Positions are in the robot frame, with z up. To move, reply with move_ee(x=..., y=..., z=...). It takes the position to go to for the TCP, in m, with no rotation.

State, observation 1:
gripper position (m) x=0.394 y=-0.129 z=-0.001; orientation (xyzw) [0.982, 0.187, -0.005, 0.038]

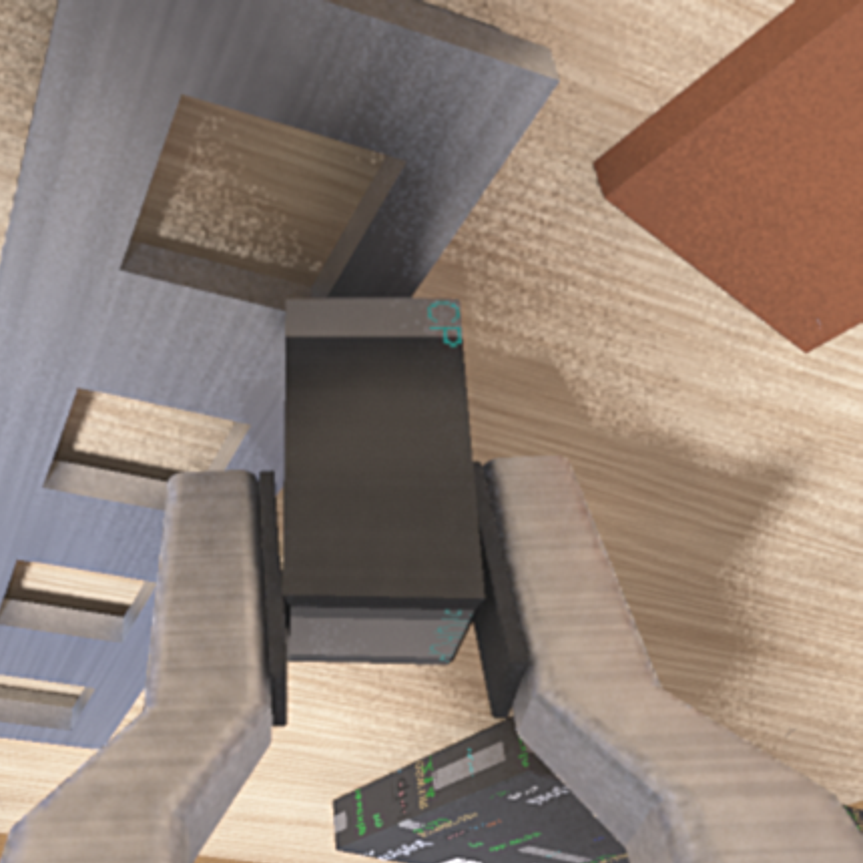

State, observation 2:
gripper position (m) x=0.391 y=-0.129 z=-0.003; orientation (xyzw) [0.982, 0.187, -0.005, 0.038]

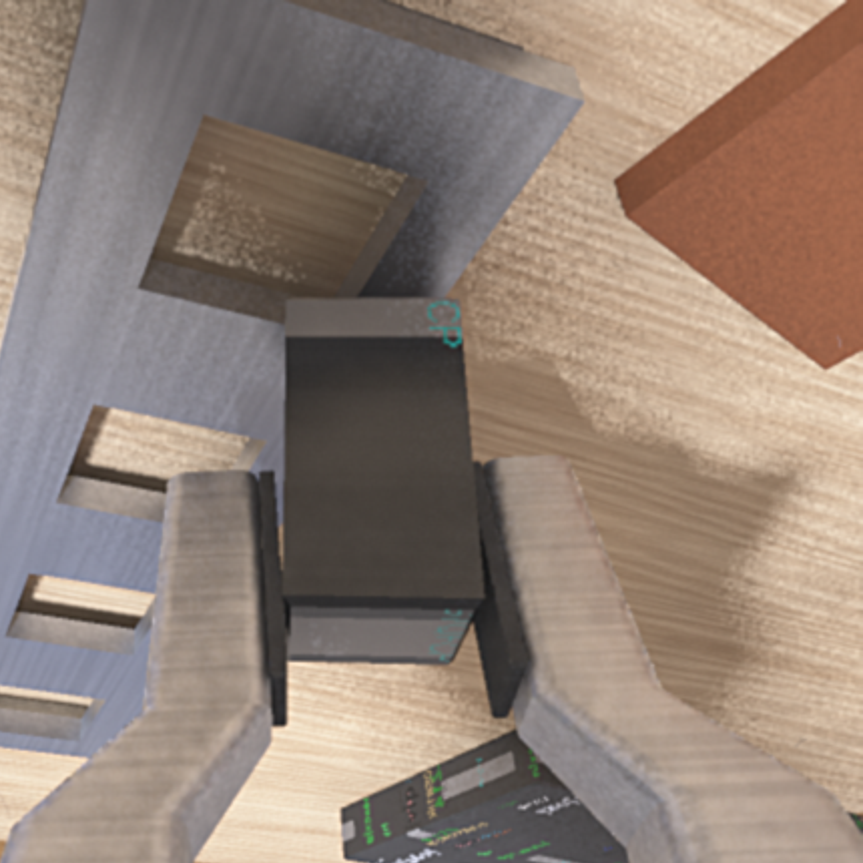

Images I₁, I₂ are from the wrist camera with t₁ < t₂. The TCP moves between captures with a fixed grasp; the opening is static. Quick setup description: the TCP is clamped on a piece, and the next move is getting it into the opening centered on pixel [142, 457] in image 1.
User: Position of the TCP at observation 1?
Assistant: x=0.394 y=-0.129 z=-0.001

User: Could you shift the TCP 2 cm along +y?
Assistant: move_ee(x=0.391, y=-0.109, z=-0.003)
